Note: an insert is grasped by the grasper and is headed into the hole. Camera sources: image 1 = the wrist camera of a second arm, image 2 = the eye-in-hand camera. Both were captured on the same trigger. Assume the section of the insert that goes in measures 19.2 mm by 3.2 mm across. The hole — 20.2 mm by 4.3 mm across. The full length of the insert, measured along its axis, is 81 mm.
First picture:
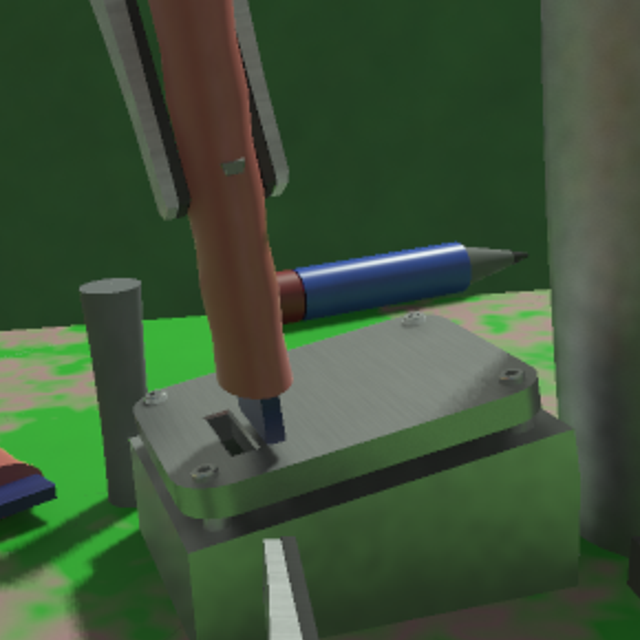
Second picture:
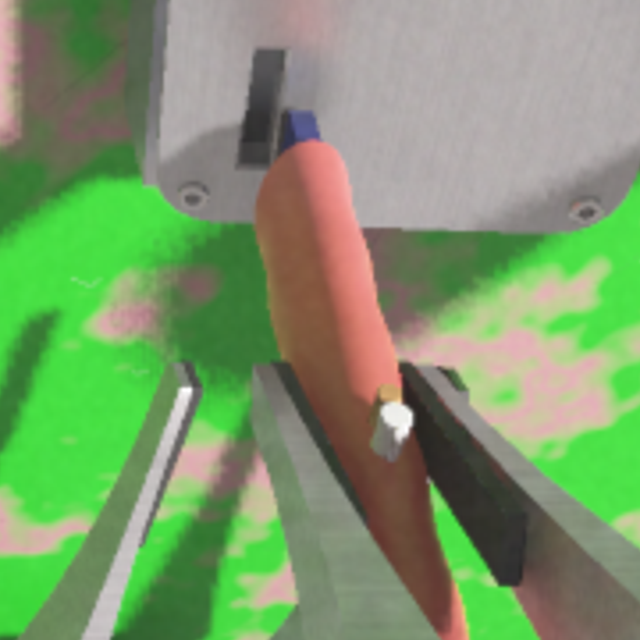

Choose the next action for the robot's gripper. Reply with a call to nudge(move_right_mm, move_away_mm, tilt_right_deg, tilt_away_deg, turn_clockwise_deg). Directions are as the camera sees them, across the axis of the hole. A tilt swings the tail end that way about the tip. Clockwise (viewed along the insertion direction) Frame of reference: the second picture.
nudge(-3.0, -7.8, -3, -1, -1)
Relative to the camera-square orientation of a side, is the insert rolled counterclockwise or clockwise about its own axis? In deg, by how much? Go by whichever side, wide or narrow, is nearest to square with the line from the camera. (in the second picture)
17 degrees clockwise
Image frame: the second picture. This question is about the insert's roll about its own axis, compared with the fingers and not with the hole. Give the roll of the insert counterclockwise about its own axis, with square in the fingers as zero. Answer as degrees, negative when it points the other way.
-1
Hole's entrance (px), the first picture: [229, 431]
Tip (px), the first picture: [262, 425]
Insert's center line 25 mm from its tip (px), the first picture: [238, 288]
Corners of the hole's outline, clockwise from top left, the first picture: [205, 417], [227, 410], [256, 447], [233, 455]
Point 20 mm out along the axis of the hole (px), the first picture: [205, 328]
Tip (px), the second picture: [291, 162]
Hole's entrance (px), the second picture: [262, 111]
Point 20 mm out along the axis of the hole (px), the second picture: [273, 209]
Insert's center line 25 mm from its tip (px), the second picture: [319, 290]
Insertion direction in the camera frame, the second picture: [0.05, -0.66, 0.75]
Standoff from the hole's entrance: 2 mm
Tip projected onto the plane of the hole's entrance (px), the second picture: [289, 151]
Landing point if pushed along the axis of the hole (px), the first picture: [264, 437]
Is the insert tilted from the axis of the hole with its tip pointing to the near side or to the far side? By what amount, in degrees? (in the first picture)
1 degree to the near side
